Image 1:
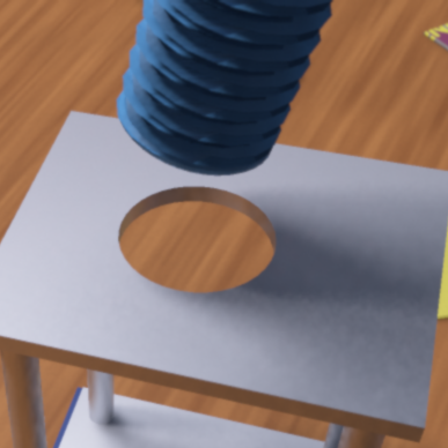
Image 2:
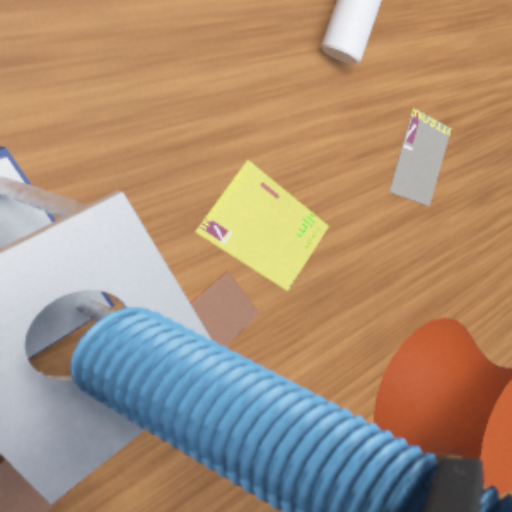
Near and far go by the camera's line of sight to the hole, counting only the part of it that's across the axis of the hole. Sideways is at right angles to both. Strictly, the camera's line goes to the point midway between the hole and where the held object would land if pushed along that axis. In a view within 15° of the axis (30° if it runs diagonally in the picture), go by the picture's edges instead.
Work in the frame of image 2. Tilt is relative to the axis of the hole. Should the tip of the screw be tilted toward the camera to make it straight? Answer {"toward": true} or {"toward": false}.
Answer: {"toward": false}
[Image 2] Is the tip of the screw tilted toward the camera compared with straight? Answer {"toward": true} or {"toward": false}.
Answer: {"toward": true}
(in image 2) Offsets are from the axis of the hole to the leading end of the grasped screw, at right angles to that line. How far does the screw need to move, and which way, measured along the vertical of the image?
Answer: 1 mm toward the bottom
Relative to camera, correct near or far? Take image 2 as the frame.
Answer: Far
